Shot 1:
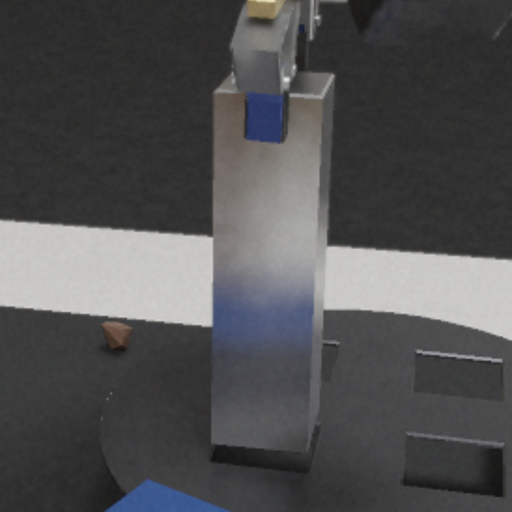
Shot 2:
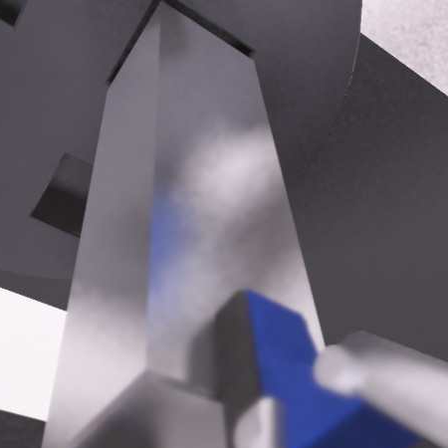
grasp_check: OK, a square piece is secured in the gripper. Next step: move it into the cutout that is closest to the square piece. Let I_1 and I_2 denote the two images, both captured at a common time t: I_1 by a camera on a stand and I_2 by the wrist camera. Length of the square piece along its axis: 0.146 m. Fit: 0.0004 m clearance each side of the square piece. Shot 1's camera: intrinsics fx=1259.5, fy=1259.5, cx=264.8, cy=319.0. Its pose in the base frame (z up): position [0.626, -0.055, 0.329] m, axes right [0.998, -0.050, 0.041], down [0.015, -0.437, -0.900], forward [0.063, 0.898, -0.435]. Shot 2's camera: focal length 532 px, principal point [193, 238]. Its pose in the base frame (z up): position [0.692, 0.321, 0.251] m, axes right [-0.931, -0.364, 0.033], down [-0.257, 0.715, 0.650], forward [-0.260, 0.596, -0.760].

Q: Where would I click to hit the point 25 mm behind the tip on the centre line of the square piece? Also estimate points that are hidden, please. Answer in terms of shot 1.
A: [268, 373]
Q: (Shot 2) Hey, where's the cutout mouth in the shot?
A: [179, 67]
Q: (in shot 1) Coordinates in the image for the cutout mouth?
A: [265, 441]
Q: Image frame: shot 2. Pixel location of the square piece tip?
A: [179, 74]
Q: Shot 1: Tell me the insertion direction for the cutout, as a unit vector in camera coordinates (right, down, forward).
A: [-0.04, 0.90, 0.43]
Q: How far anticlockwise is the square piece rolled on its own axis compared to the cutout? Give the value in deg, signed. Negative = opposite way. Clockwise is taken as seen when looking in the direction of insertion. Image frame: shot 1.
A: 0
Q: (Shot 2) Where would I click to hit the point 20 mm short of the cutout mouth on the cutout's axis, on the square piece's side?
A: [180, 90]
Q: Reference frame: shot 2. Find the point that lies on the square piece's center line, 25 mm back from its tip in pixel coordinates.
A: [180, 108]
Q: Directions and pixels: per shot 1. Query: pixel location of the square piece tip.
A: [266, 427]
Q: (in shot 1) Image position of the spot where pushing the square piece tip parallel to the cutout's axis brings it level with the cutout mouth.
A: [265, 440]
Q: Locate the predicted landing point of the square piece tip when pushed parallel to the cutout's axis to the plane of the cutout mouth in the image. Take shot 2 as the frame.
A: [179, 67]
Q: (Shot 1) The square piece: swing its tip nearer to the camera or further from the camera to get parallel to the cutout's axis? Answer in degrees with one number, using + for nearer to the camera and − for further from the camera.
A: -3
